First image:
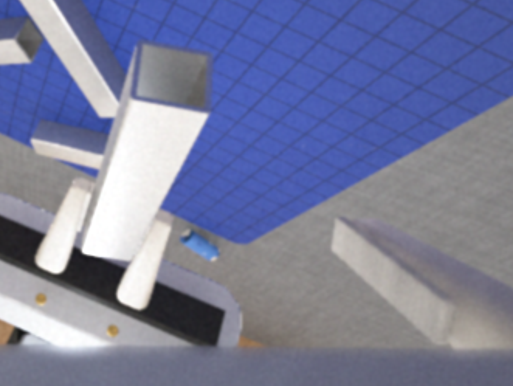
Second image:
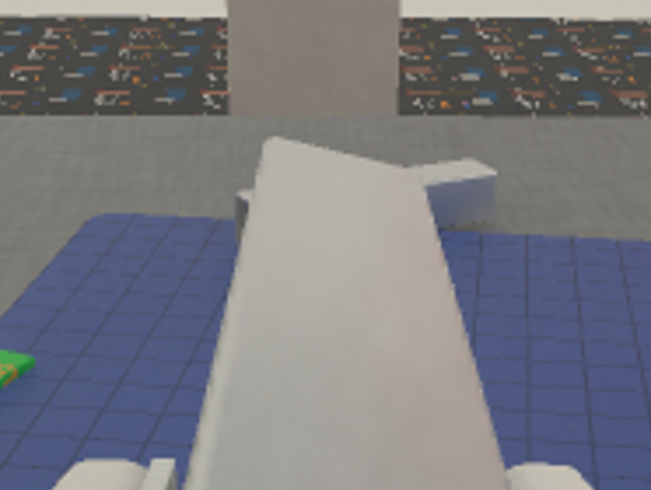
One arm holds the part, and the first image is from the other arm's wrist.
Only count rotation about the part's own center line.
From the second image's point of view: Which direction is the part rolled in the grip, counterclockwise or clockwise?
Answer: Clockwise
